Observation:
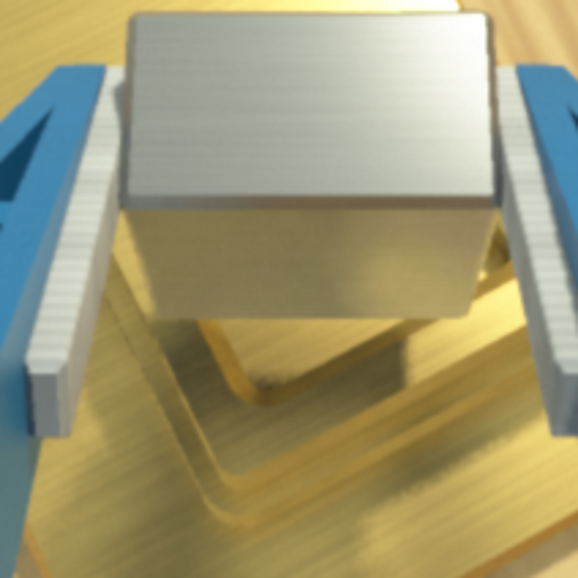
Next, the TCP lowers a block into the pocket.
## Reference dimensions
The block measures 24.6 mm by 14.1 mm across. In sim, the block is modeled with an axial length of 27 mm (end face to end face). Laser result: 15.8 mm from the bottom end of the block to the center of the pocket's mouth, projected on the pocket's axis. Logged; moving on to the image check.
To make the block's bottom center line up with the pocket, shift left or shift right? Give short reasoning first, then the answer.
Bottom at [311, 233], pocket at [348, 244]
Gap along the axis ≈ 15.8 mm
Pushed straight in, it lands at [311, 288]
Its miss has a component of 35.1 px left
Scale that way ≈ 11.31 px/mm
Offset = 35.1 / 11.31 = 3.1 mm
=> right
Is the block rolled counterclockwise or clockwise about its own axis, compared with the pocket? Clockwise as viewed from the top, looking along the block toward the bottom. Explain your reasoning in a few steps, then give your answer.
Across its bottom, its midline runs from [165, 234] to [457, 233]
Matched to the pocket, that would run from [180, 300] to [438, 169]
So it's rolled about 28° clockwise
=> clockwise
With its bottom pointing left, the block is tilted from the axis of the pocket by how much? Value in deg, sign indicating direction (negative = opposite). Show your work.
Bottom at [311, 233]
20 mm back along its center line: [310, 141]
If it were straight, that would be at [311, 145]
The difference has a component of 0.7 px left
At about 14.55 px/mm, that's 0.7 / 14.55 = 0.0 mm
Its top leans asin(0.0 / 20) = 0° that way
=> 0
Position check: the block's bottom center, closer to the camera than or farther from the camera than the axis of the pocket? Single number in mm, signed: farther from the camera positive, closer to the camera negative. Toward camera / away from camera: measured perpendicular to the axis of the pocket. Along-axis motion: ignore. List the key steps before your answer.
Bottom at [311, 233], pocket at [348, 244]
Gap along the axis ≈ 15.8 mm
Pushed straight in, it lands at [311, 288]
Its miss has a component of 45.4 px closer to the camera
Scale that way ≈ 10.99 px/mm
Offset = 45.4 / 10.99 = 4.1 mm
=> -4.1
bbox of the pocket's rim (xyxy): [176, 106, 521, 393]
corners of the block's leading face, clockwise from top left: [168, 159], [454, 159], [460, 311], [162, 312]
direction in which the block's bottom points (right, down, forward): [0.00, 0.45, 0.89]
